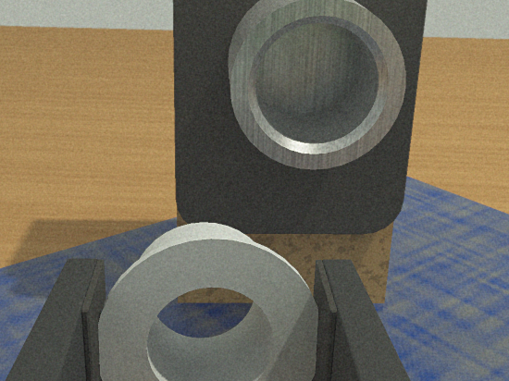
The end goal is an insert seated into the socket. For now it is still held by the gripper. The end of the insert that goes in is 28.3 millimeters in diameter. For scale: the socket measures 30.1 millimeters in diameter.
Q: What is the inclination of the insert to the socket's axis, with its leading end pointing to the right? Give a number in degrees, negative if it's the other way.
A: -5

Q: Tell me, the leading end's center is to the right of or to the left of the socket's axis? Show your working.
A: Leading end at (202, 289), socket at (318, 87)
Gap along the axis ≈ 43.2 mm
Pushed straight in, it lands at (204, 202)
Its miss has a component of 133.0 px to the left
Scale that way ≈ 4.03 px/mm
Offset = 133.0 / 4.03 = 33.0 mm
Answer: Left

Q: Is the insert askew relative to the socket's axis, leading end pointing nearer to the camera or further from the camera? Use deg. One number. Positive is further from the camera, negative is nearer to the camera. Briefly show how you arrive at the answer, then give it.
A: If it were straight, the insert would be seen about 31° from end-on
It's seen about 25° from end-on
Its rear end leans 31 - 25 = 6° nearer to the camera, so its leading end points further from the camera
Answer: 6

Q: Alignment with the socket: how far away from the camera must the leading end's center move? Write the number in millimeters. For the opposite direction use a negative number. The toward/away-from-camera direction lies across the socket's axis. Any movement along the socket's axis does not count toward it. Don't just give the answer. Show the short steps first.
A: Leading end at (202, 289), socket at (318, 87)
Gap along the axis ≈ 43.2 mm
Pushed straight in, it lands at (204, 202)
Its miss has a component of 91.5 px further from the camera
Scale that way ≈ 3.8 px/mm
Offset = 91.5 / 3.8 = 24.1 mm
Answer: -24.1
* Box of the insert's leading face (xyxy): [131, 222, 272, 353]
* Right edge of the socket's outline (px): (379, 75)
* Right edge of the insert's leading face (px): (271, 274)
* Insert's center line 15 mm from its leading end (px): (207, 324)
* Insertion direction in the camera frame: [-0.03, -0.37, 0.93]
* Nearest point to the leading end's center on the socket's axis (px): (351, 145)
